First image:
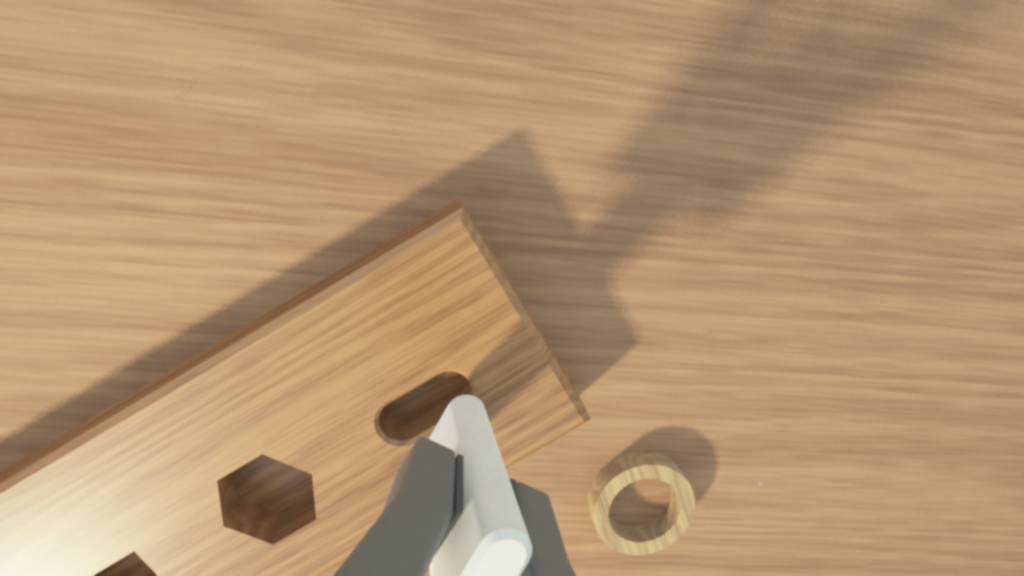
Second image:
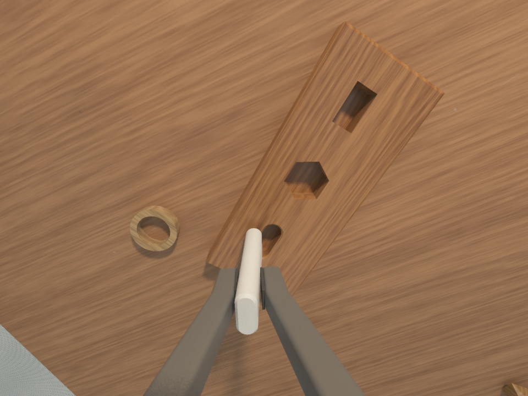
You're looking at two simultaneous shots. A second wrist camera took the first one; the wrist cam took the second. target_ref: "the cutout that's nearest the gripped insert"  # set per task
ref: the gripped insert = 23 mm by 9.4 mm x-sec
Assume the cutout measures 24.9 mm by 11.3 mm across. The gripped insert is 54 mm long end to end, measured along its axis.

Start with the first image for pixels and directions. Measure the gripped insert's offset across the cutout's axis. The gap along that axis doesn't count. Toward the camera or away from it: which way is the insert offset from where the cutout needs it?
Away
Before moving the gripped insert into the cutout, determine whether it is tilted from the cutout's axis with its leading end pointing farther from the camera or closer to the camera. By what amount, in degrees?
farther, 1 degree
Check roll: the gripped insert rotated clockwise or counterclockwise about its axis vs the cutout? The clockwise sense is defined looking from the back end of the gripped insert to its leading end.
counterclockwise
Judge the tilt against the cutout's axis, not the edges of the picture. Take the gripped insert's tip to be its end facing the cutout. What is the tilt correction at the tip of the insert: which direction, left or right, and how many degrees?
Right, 4°
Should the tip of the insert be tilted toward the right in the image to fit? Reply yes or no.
yes
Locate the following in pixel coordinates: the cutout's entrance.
x=425, y=408
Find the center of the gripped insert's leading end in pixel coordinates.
x=451, y=434
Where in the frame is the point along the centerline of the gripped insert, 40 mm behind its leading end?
x=473, y=537
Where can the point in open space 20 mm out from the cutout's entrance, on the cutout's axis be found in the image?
x=425, y=450
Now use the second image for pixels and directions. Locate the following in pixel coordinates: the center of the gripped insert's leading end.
x=254, y=243
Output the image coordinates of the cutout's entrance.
x=266, y=242
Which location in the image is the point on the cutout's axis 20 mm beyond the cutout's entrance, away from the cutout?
x=267, y=260
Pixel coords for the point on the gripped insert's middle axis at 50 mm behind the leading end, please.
x=247, y=308
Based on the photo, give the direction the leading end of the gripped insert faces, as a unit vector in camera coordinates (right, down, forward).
[0.02, -0.40, 0.92]
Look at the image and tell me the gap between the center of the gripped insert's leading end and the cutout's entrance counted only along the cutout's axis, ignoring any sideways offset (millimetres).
4.3 mm
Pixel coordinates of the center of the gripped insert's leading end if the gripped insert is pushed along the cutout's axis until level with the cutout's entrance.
x=254, y=240
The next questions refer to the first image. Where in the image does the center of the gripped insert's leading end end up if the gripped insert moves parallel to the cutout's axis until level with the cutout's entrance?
x=450, y=425
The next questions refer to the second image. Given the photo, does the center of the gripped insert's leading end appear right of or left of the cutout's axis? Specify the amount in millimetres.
left, 7.7 mm
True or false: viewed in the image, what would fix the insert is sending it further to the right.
True
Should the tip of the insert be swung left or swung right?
It should be swung left.
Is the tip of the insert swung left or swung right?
It's swung right.
